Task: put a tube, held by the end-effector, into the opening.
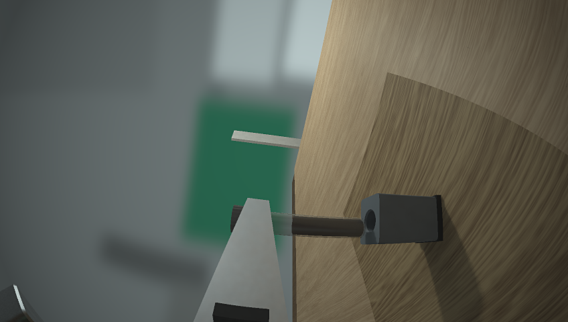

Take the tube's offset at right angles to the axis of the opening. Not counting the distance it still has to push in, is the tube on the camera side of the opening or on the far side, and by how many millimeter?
On the far side, 3.7 mm.

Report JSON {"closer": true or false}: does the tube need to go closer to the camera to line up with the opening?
{"closer": true}

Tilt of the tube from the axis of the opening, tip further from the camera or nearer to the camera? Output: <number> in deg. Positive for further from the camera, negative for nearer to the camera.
0.6

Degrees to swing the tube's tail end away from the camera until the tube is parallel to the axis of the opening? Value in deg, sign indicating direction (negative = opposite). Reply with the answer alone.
0.6

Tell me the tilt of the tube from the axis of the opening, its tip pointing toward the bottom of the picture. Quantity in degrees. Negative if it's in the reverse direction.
-0.5

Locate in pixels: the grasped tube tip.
x=361, y=228

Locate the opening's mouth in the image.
x=369, y=221

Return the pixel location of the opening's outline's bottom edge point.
x=369, y=231

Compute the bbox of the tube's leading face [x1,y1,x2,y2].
[357, 219, 365, 237]

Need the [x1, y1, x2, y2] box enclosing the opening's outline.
[364, 210, 374, 231]

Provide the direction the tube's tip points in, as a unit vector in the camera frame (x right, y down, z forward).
[0.99, 0.12, 0.09]

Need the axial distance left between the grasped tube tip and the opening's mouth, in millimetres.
6.8 mm

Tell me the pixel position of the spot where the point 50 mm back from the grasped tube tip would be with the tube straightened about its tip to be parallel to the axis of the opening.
x=309, y=225

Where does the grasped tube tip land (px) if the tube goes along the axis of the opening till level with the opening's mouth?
x=367, y=228

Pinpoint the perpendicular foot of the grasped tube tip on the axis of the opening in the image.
x=363, y=221
